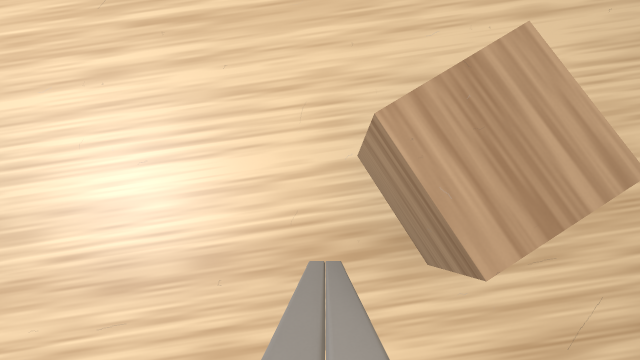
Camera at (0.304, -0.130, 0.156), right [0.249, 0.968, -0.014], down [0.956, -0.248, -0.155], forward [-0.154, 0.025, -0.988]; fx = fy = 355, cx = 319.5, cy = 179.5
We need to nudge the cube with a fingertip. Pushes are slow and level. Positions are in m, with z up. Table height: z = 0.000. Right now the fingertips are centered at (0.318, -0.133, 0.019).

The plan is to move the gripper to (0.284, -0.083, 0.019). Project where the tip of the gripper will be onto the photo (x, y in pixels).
(428, 155)

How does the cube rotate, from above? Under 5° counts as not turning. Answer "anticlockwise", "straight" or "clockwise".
clockwise
